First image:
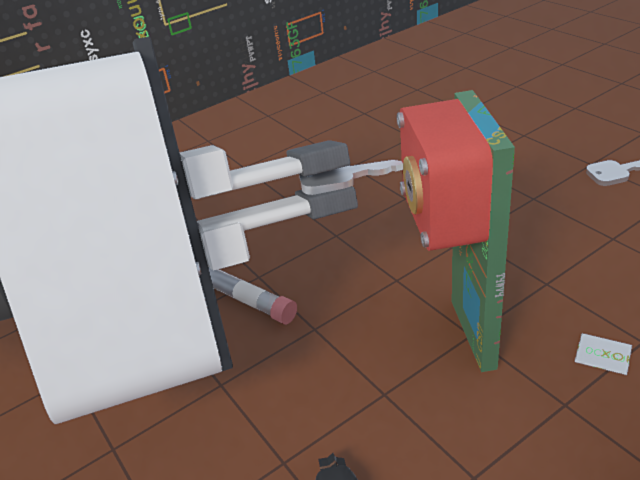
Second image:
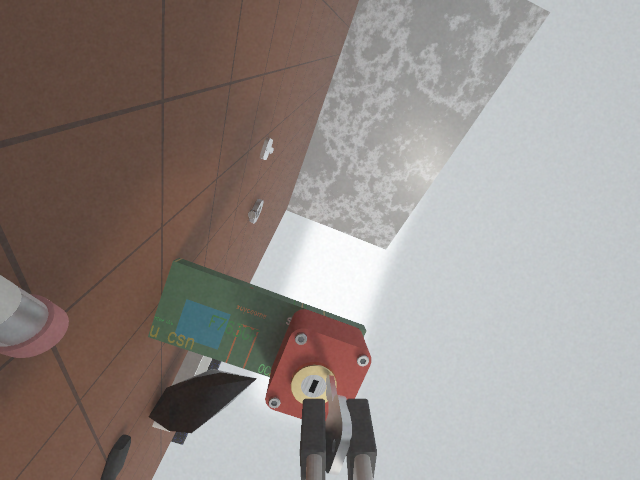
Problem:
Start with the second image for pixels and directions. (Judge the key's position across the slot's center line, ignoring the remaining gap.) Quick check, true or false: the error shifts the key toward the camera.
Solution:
True

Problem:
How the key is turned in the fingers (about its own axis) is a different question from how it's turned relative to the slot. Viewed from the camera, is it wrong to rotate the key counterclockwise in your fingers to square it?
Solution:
No

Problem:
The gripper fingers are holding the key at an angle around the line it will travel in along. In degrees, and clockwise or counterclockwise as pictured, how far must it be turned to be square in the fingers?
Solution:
17 degrees, counterclockwise

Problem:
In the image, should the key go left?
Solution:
Yes

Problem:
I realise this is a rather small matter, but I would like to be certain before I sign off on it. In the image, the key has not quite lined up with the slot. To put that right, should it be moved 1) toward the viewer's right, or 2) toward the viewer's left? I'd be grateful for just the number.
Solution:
2

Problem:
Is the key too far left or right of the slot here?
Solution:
right
